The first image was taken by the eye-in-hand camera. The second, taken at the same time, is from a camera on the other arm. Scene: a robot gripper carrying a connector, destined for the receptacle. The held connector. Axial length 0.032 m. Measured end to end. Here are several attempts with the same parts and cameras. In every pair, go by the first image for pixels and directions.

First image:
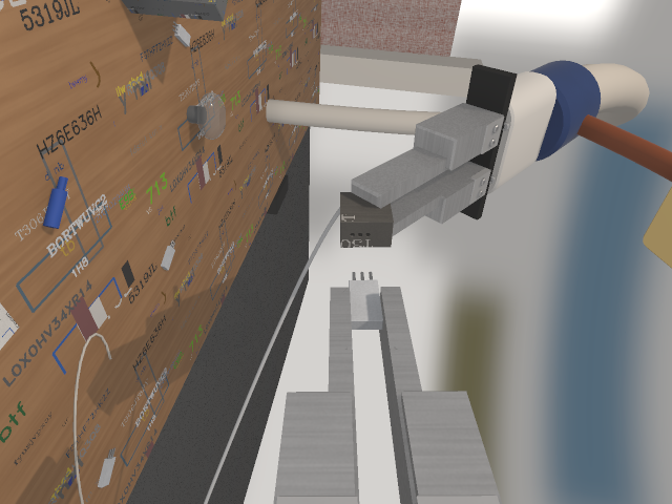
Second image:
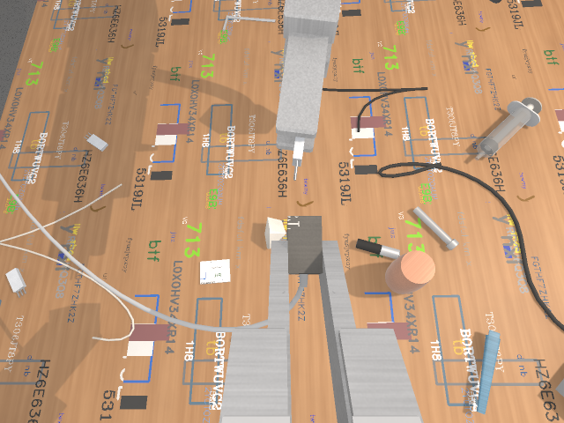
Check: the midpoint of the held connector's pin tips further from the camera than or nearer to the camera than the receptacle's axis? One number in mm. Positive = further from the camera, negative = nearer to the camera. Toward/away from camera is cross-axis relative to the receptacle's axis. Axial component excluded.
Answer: 3.7

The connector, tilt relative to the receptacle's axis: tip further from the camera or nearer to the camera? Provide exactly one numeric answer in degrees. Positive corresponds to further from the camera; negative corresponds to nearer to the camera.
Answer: 7
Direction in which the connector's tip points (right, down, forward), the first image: [0.00, -0.53, 0.85]

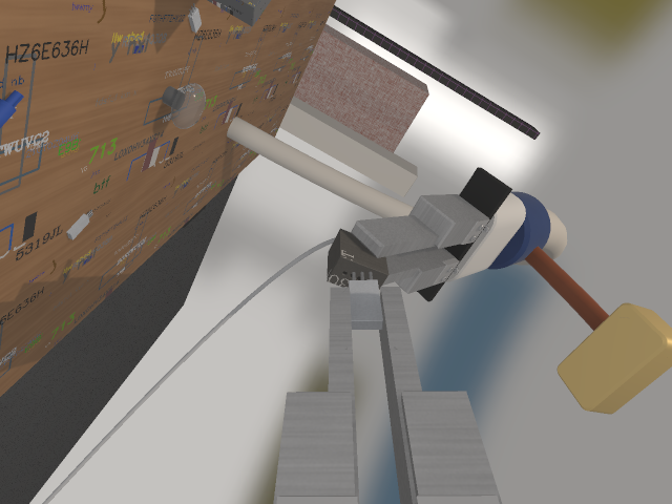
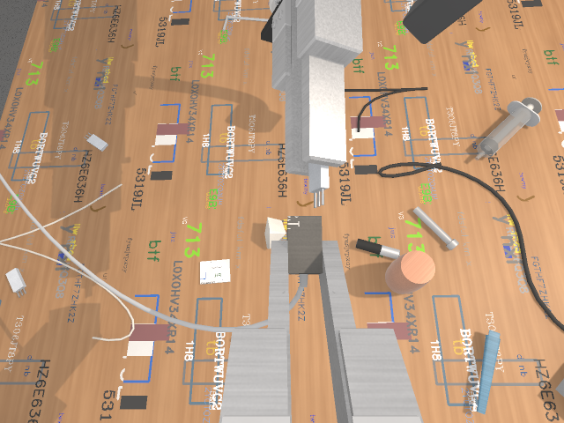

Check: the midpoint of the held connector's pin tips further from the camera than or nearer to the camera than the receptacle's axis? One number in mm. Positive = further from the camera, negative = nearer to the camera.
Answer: -6.3

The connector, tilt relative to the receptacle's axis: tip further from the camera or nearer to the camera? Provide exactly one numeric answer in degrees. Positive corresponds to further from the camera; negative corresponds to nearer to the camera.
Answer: 0
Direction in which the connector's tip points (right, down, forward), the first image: [0.00, -0.53, 0.85]

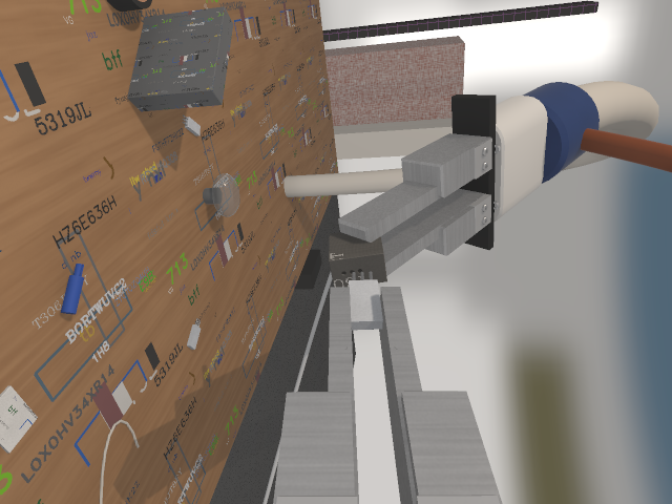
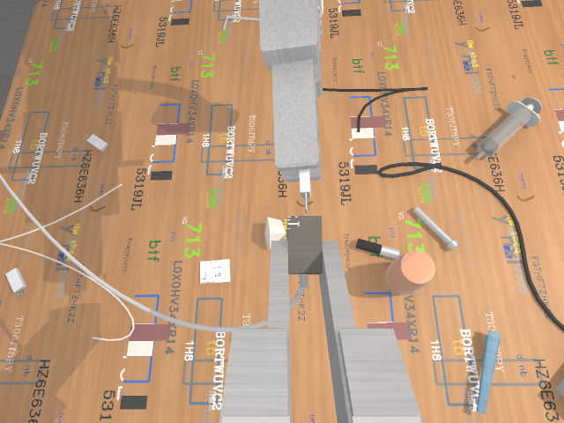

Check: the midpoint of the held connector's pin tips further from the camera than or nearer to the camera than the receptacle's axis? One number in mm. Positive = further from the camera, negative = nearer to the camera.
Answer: -1.8

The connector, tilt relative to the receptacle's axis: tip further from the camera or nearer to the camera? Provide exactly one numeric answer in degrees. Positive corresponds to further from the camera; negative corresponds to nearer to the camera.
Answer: -2
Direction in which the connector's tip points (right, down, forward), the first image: [0.00, -0.53, 0.85]

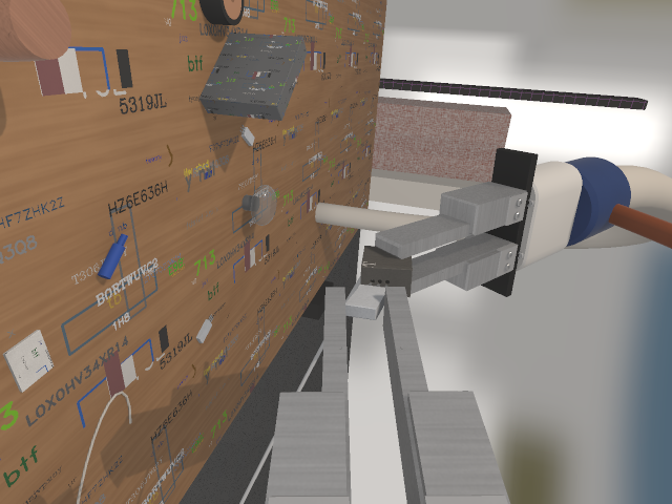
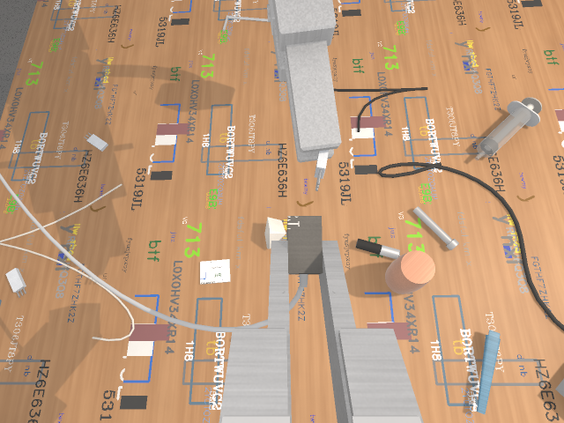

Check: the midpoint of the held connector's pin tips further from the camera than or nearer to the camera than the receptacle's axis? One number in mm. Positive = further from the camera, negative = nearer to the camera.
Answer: -7.1

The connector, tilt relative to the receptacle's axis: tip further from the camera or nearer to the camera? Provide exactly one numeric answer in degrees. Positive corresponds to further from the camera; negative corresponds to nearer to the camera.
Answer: 11
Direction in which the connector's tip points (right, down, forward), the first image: [0.29, -0.22, 0.93]

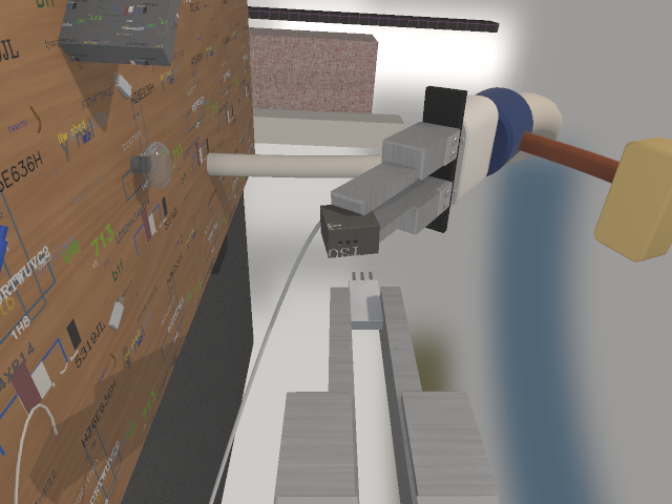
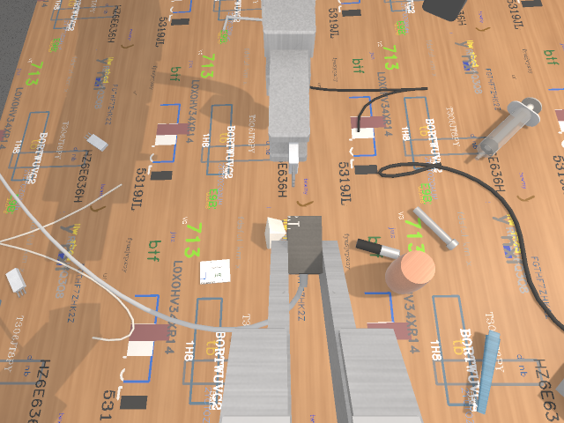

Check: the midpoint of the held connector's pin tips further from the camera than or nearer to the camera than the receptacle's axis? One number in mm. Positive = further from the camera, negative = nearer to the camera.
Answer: 5.1

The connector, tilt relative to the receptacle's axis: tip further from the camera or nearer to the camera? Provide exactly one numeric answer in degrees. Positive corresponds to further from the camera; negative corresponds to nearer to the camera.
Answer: 3
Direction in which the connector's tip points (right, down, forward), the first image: [0.00, -0.53, 0.85]

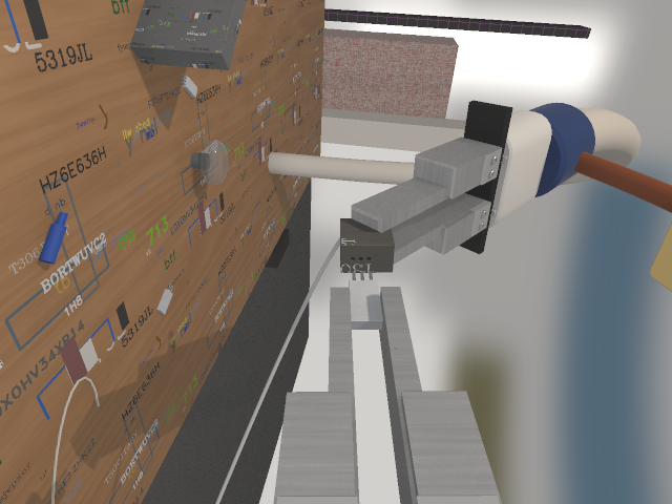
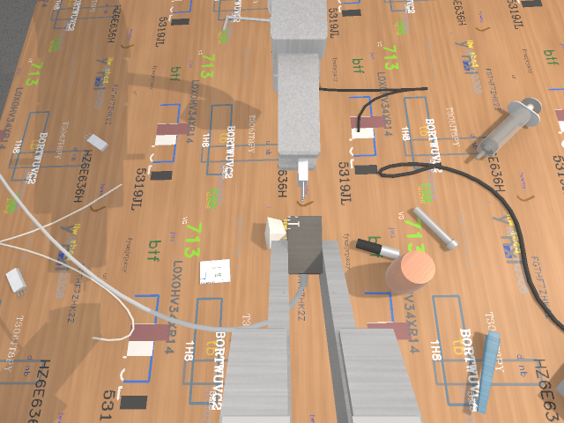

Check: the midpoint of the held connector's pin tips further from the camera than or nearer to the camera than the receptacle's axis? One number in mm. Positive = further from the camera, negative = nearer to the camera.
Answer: 0.0

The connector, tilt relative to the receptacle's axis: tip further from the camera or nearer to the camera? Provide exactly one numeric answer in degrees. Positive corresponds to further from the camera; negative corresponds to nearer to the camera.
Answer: 0
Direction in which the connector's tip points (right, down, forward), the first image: [0.00, -0.53, 0.85]
